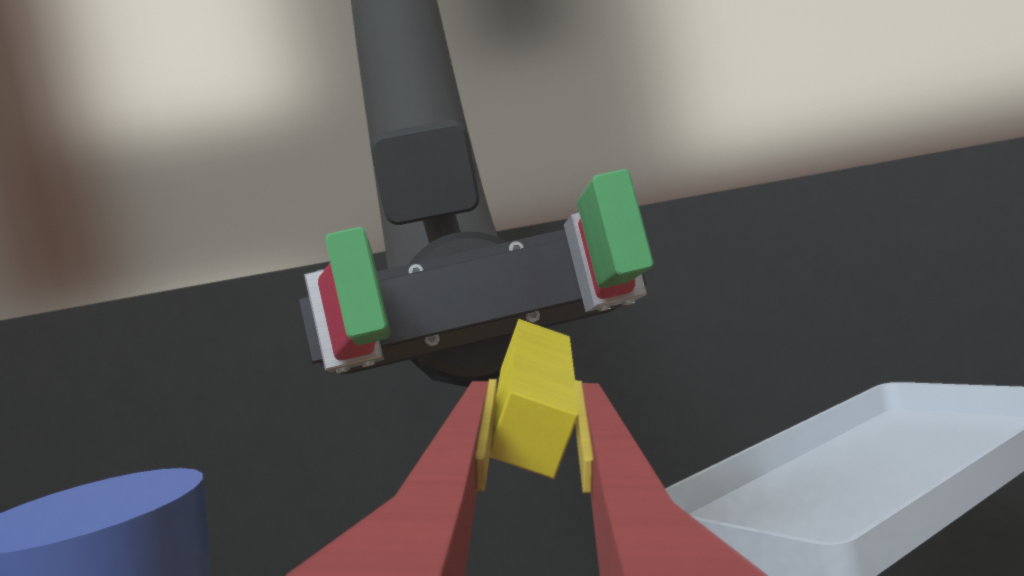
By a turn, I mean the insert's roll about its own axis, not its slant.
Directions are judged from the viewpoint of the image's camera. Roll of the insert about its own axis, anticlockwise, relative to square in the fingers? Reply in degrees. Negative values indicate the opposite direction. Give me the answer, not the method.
-19
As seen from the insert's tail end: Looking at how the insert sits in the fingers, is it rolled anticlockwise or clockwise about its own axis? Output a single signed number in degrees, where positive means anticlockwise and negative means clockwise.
-19
